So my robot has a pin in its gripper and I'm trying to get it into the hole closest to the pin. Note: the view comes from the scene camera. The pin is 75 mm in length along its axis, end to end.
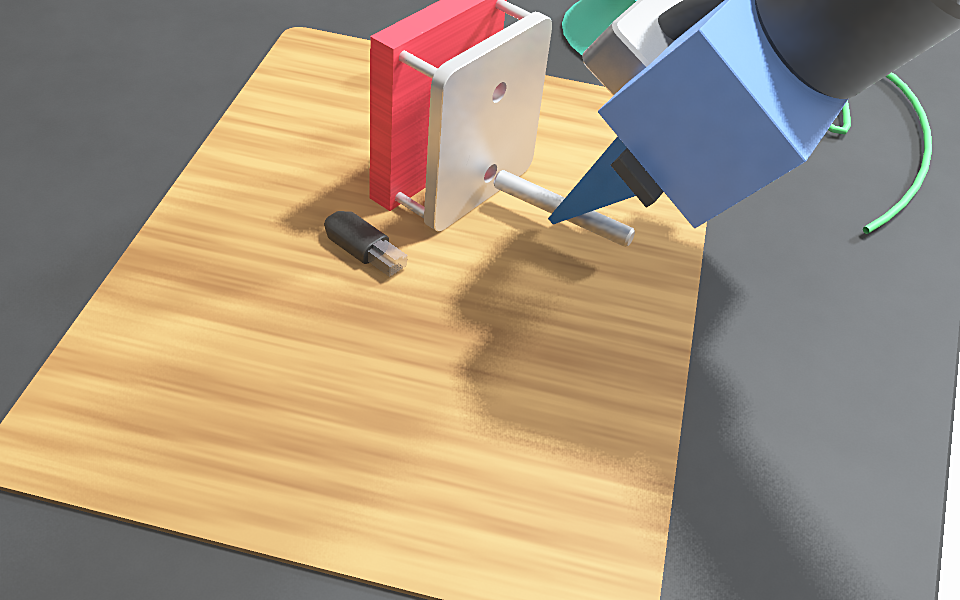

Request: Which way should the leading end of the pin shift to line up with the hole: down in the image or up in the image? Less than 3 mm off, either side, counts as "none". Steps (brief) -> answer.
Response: Tip at (497, 178), hole at (490, 173)
Gap along the axis ≈ 3.7 mm
Pushed straight in, it lands at (491, 175)
Its miss has a component of 0.8 px down in the image
Scale that way ≈ 2.0 px/mm
Offset = 0.8 / 2.0 = 0.4 mm
Final answer: none
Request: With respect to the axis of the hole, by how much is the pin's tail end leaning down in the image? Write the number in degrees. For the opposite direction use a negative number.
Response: -6
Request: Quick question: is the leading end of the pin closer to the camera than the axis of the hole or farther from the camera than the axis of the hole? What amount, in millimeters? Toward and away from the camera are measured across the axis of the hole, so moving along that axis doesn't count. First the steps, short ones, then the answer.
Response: Tip at (497, 178), hole at (490, 173)
Gap along the axis ≈ 3.7 mm
Pushed straight in, it lands at (491, 175)
Its miss has a component of 1.8 px farther from the camera
Scale that way ≈ 0.92 px/mm
Offset = 1.8 / 0.92 = 2.0 mm
Final answer: farther, 2.0 mm
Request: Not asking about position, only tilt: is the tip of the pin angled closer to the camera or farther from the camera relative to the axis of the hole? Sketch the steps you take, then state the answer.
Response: If it were straight, the pin would be seen about 63° from end-on
It's seen about 70° from end-on
Its tail end leans 70 - 63 = 7° farther from the camera, so its tip points closer to the camera
Final answer: closer
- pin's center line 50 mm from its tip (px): (585, 217)
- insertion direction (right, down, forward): [-0.76, -0.50, 0.41]
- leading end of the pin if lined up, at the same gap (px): (496, 176)
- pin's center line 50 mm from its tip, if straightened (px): (577, 225)
